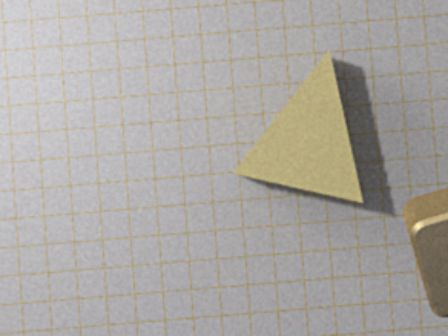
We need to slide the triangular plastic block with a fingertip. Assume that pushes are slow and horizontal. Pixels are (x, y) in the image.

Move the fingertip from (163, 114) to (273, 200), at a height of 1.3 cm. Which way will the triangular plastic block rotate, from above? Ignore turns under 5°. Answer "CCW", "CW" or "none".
CCW

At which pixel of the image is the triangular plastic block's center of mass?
(309, 143)
